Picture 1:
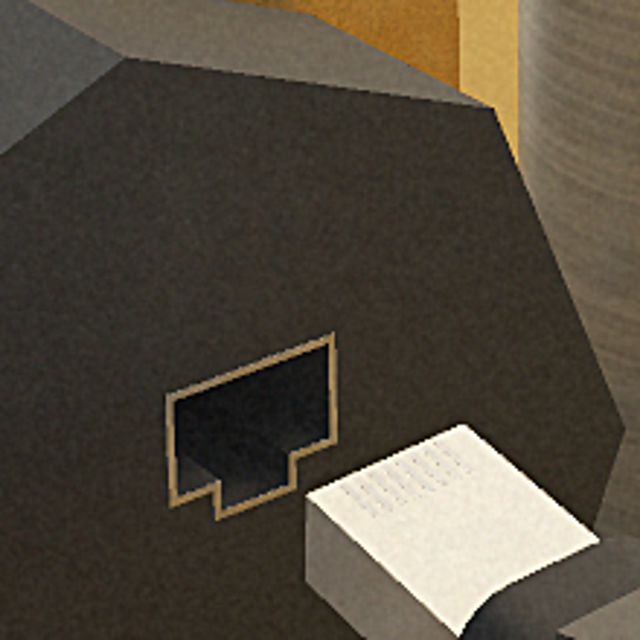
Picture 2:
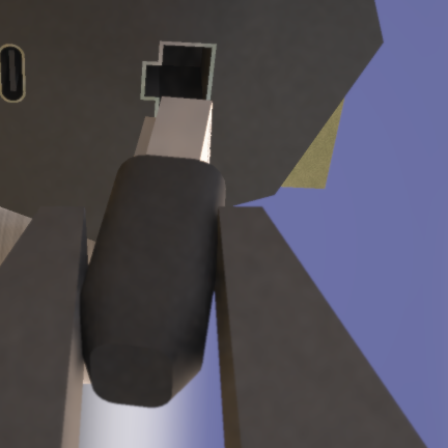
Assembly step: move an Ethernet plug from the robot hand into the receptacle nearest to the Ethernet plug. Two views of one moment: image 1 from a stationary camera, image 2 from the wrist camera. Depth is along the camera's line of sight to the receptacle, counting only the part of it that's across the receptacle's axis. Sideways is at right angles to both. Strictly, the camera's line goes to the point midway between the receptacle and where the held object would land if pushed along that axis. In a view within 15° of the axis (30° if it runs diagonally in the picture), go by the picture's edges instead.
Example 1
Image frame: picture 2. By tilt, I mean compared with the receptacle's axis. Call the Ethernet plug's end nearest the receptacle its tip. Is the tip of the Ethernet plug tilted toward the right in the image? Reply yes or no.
yes

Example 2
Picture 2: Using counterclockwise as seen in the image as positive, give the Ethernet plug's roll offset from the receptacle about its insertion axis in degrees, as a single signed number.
3.4

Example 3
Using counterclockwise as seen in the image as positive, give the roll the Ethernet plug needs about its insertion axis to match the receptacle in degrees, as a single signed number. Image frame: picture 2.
-3.4

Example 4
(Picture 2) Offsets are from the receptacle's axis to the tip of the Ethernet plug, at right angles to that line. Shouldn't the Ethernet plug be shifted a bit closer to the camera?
Yes
